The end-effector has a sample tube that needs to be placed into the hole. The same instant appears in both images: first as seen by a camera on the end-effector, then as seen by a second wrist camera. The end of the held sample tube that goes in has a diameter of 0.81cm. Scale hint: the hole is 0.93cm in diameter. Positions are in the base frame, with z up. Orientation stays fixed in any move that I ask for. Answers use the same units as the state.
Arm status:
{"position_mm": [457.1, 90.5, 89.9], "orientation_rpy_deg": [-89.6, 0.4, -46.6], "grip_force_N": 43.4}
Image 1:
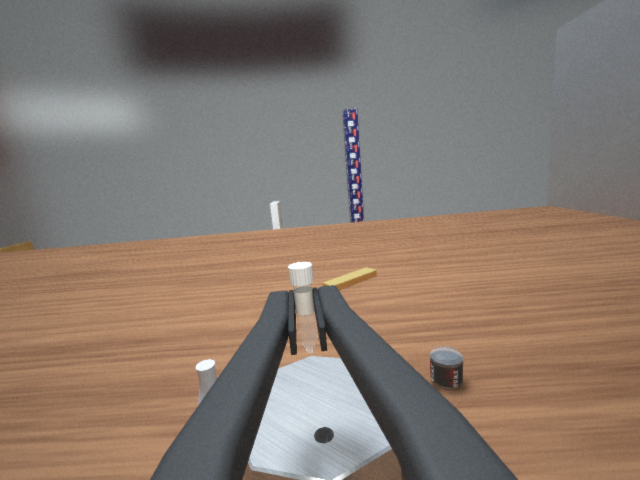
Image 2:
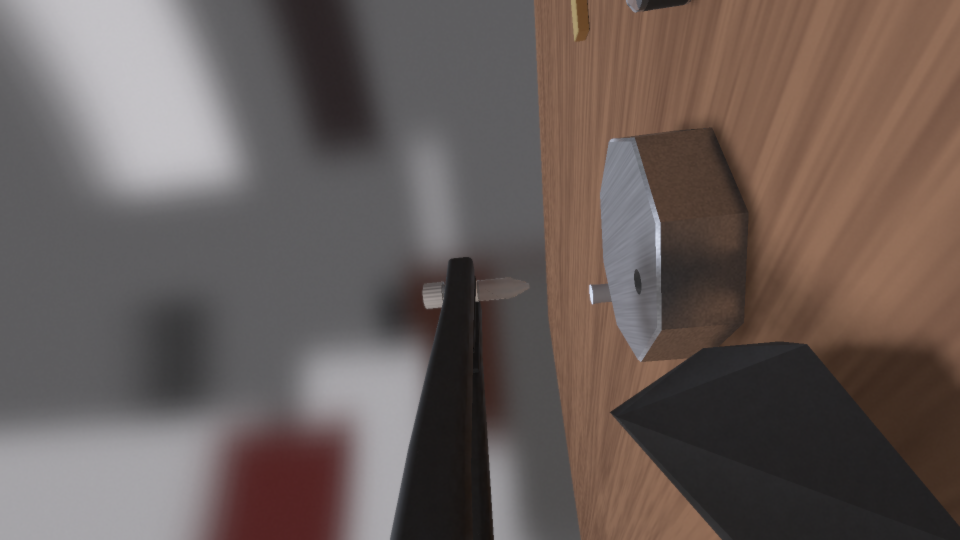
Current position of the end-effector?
[457.1, 90.5, 89.9]
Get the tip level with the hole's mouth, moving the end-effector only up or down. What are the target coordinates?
[457.1, 90.5, 51.0]
